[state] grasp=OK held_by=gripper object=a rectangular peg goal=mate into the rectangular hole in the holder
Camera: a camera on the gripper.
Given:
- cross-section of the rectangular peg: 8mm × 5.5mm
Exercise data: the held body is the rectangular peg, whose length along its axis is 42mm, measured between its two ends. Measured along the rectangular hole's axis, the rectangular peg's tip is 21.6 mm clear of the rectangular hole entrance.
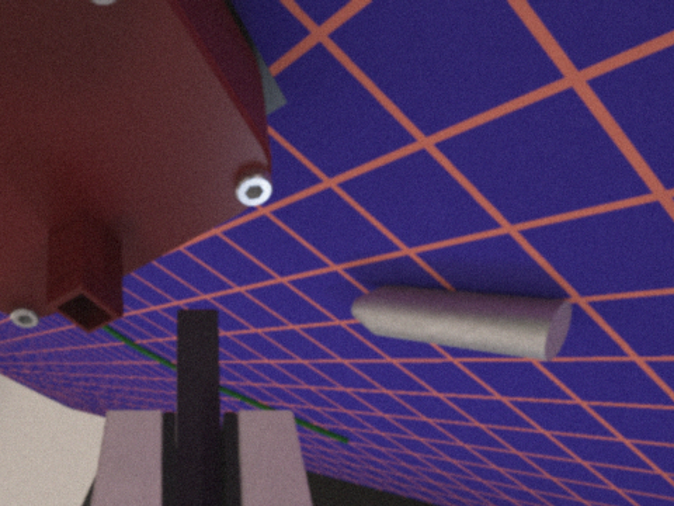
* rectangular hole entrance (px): (85, 312)
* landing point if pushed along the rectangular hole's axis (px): (188, 204)

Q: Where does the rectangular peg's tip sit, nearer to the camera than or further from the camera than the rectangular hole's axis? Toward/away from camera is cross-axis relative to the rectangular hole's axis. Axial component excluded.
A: nearer

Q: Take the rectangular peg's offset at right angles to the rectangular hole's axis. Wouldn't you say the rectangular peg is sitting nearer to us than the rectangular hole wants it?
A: Yes
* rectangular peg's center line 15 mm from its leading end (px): (197, 421)
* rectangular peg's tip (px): (196, 323)
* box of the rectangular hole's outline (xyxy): [55, 293, 114, 330]
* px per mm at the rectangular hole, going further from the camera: 3.3

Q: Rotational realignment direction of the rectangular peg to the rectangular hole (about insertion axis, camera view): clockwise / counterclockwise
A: counterclockwise

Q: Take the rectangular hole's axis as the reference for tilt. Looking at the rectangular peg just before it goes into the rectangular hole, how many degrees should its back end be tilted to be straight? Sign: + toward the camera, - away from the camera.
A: +3°

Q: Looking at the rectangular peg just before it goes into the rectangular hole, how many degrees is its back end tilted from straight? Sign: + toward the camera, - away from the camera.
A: -3°
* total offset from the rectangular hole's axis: 31.6 mm
